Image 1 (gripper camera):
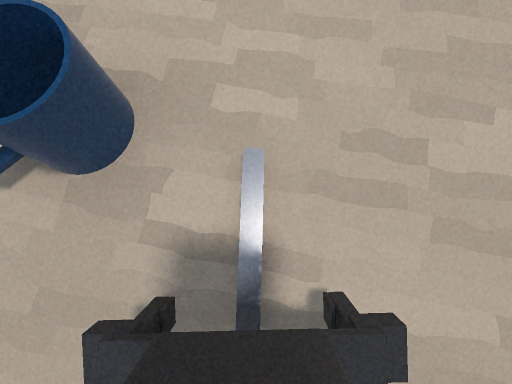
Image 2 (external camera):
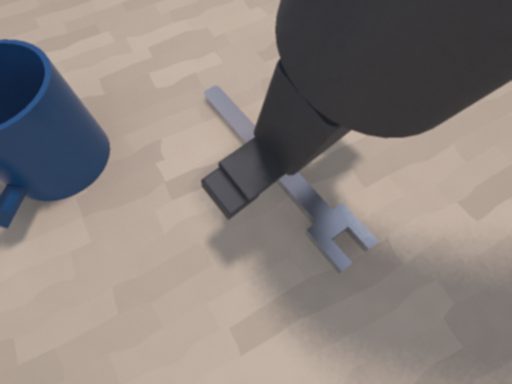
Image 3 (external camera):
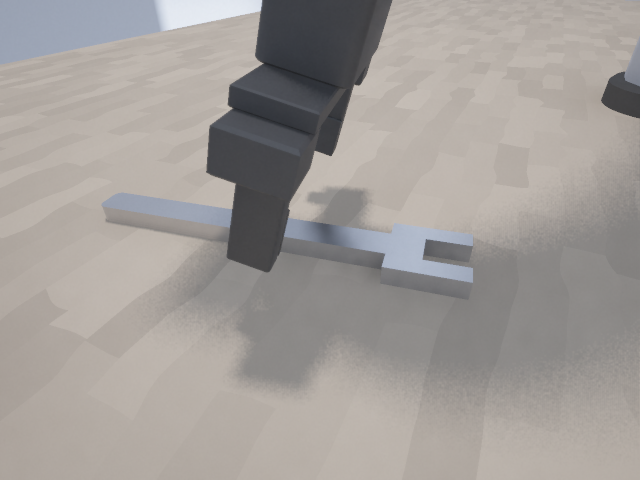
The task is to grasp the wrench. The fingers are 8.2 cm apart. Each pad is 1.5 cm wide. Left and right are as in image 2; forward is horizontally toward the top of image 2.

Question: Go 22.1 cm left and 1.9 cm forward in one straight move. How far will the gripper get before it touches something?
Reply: About 12.0 cm
